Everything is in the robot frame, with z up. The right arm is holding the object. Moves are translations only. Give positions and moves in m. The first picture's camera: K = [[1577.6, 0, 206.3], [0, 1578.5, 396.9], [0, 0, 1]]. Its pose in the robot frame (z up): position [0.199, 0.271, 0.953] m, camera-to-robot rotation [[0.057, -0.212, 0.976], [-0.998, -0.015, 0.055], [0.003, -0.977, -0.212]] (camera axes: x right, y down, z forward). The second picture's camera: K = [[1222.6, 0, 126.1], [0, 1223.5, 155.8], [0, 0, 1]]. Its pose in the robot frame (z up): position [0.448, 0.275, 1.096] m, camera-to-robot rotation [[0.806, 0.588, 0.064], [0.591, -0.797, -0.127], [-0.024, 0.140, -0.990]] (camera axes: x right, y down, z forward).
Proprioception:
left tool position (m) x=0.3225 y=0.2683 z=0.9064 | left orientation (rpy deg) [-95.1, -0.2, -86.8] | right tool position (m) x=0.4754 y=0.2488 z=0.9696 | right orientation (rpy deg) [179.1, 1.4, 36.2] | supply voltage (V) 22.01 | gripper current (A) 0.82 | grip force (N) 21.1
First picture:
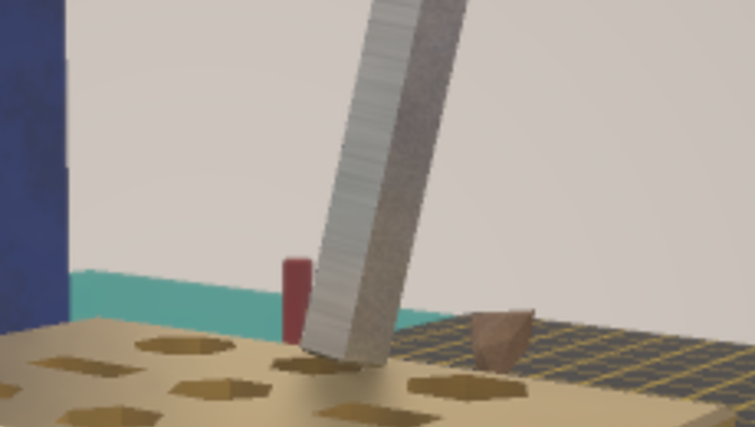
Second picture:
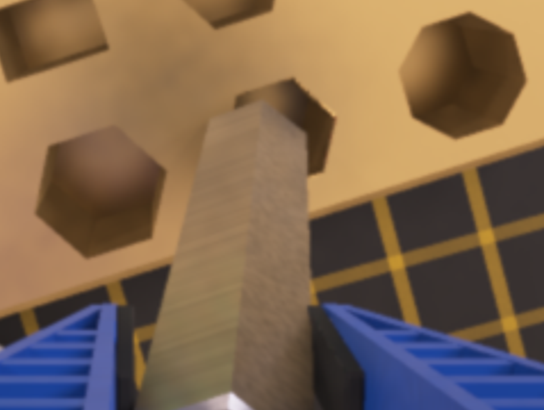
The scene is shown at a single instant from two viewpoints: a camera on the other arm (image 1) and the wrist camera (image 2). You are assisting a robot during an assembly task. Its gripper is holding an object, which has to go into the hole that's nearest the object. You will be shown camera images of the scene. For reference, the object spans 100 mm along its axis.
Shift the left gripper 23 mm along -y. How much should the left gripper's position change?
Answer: x=0.0000 y=-0.0230 z=0.0000
